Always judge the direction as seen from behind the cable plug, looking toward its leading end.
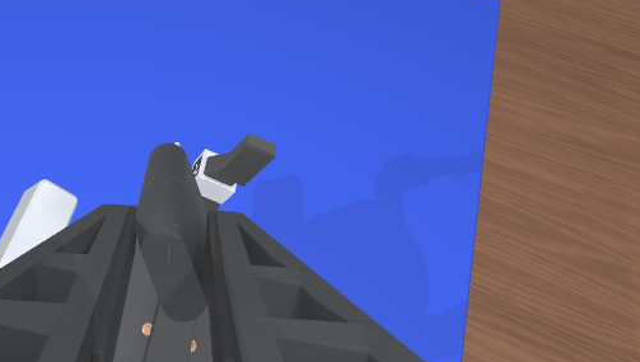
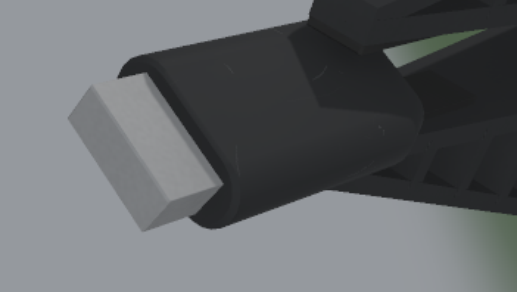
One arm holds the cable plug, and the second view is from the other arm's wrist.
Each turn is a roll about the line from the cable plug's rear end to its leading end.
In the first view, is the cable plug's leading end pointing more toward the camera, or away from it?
away
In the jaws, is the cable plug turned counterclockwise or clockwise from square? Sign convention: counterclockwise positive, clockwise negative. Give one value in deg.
23
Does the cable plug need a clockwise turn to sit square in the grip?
yes
